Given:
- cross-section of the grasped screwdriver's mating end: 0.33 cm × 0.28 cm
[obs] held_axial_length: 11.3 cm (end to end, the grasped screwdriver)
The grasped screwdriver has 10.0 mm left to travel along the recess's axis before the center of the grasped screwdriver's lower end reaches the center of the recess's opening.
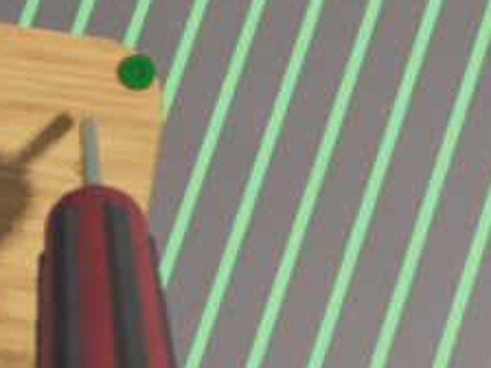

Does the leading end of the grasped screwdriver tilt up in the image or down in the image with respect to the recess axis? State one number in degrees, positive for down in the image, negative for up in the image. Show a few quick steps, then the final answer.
Leading end at (87, 125)
50 mm back along its center line: (97, 255)
If it were straight, that would be at (39, 59)
The difference has a component of 188.1 px down in the image
At about 7.38 px/mm, that's 188.1 / 7.38 = 25.5 mm
Its upper end leans asin(25.5 / 50) = 31° that way, so its leading end points up in the image
Final answer: -31
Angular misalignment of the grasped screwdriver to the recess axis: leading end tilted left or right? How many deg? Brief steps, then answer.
Leading end at (87, 125)
50 mm back along its center line: (97, 255)
If it were straight, that would be at (39, 59)
The difference has a component of 50.3 px right
At about 7.39 px/mm, that's 50.3 / 7.39 = 6.8 mm
Its upper end leans asin(6.8 / 50) = 8° that way, so its leading end points left
Final answer: Left, 8°
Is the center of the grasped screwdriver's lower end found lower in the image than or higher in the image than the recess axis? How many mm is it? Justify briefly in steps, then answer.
Leading end at (87, 125), recess at (82, 166)
Gap along the axis ≈ 10.0 mm
Pushed straight in, it lands at (95, 135)
Its miss has a component of 31.3 px up in the image
Scale that way ≈ 5.52 px/mm
Offset = 31.3 / 5.52 = 5.7 mm
Final answer: Higher, 5.7 mm
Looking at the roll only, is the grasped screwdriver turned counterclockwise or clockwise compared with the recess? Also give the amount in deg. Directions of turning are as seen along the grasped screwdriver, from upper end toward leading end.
Unclear from this view: probably between 12° clockwise and 16° counterclockwise. A closer look or another angle would help.
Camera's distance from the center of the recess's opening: 22.8 cm
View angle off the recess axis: 11°
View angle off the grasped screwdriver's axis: 21°
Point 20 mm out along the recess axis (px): (65, 149)
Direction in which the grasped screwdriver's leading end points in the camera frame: [-0.03, -0.36, 0.93]
